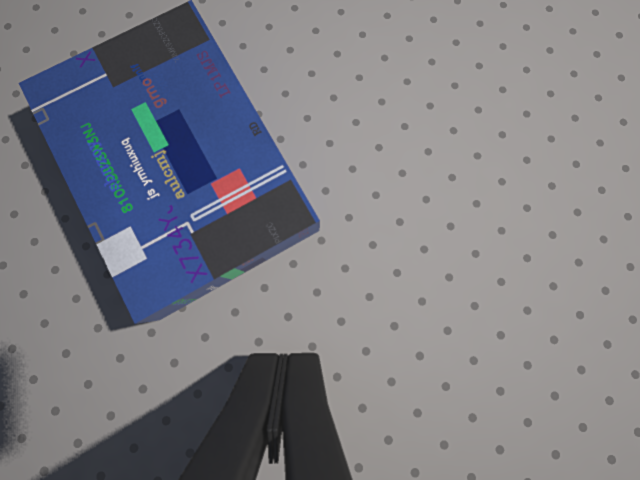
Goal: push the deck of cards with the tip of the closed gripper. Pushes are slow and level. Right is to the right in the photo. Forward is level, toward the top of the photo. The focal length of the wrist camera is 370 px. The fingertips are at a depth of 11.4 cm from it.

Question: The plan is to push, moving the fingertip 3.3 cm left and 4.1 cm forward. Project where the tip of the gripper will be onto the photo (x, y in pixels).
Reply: [183, 234]

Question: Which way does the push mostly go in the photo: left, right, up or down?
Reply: up

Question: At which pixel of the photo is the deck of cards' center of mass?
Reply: [175, 160]

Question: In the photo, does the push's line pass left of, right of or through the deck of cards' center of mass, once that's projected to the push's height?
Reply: Left of it

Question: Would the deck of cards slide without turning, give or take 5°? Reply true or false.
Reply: false
